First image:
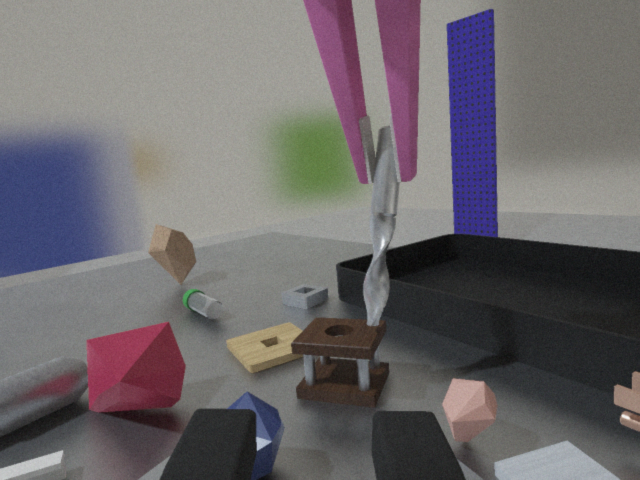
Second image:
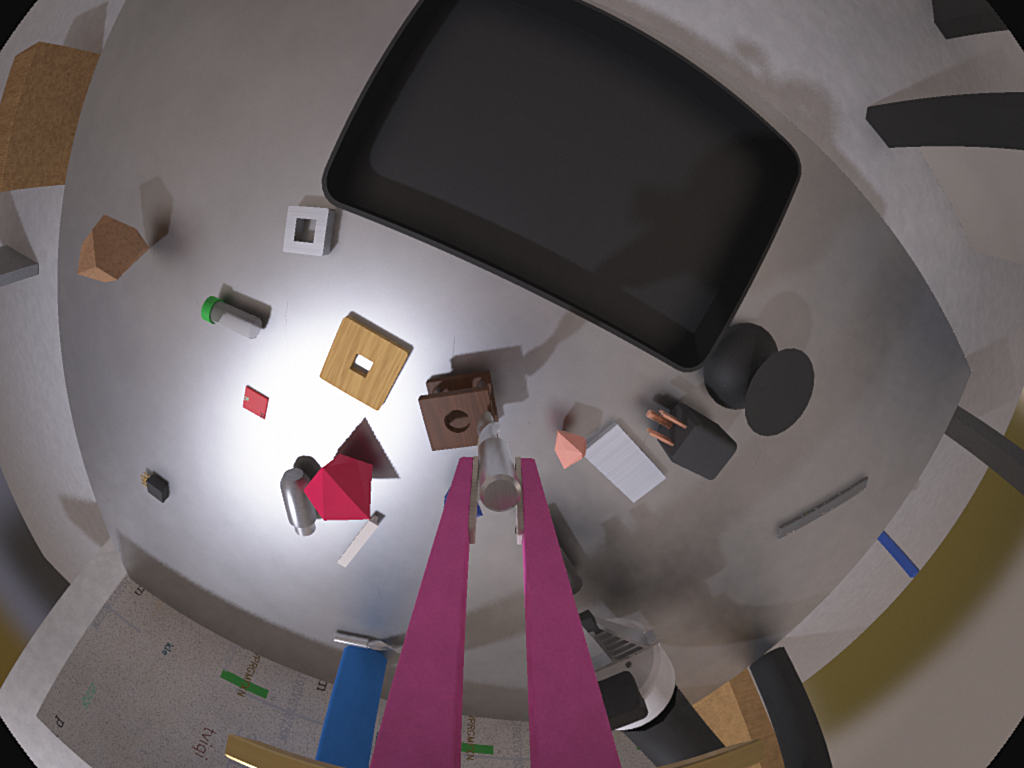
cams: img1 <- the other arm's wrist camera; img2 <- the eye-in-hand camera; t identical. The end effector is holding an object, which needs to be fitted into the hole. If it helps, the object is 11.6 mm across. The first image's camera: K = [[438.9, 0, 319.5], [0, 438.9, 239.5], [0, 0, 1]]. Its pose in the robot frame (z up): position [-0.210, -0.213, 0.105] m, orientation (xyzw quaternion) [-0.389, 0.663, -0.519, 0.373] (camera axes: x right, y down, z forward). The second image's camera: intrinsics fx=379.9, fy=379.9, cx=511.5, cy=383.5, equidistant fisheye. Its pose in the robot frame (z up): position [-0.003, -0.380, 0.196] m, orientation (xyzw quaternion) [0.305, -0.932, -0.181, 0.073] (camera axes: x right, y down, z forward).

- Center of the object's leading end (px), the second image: (488, 421)
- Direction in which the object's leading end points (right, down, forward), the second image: [-0.10, -0.14, 0.99]
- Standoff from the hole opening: 0.0041 m
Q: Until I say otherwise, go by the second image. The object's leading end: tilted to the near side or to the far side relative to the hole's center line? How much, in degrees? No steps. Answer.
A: Far side, 15.0 degrees
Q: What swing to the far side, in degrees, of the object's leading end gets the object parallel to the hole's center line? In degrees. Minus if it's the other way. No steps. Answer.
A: -15.0
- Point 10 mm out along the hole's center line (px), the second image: (455, 431)
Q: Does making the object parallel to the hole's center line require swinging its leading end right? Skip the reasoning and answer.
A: Yes
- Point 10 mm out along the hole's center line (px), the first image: (337, 309)
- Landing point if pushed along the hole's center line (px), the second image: (488, 417)
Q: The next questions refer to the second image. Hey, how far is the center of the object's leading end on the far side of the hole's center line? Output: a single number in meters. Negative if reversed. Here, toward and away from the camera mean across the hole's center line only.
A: -0.0048
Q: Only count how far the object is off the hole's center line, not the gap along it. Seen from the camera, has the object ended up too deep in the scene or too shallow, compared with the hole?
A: Too shallow
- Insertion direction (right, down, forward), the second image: [-0.03, -0.38, 0.92]
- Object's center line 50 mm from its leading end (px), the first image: (383, 211)
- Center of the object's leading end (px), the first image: (372, 323)
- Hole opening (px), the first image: (339, 330)
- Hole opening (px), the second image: (457, 421)
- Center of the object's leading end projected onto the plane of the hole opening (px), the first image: (373, 332)
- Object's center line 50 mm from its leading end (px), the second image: (493, 453)
